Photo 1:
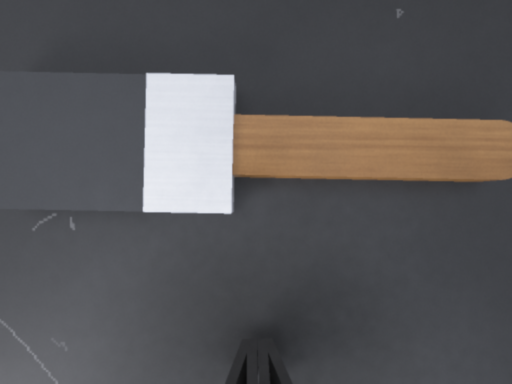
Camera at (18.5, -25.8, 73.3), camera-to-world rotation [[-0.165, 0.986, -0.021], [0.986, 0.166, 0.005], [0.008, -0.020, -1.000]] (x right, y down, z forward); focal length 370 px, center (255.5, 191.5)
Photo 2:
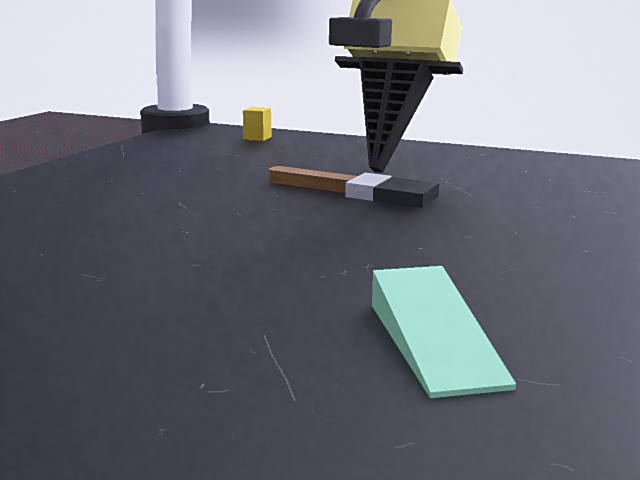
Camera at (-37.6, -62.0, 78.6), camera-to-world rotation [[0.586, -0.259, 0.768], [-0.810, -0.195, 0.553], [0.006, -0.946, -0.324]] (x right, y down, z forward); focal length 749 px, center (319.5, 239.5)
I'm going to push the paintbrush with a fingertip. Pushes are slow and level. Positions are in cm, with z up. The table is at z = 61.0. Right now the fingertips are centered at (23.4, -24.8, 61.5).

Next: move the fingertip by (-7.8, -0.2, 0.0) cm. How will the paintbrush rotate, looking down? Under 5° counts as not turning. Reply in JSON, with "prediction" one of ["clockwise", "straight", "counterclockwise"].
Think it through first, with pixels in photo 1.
The push goes from (257, 357) to (292, 114).
In photo 1, it goes mostly up.
The center of mass is at (219, 146).
The push's line passes right of the center of mass.
Pushing up, right of the center of mass, turns it counterclockwise.
Answer: {"prediction": "counterclockwise"}
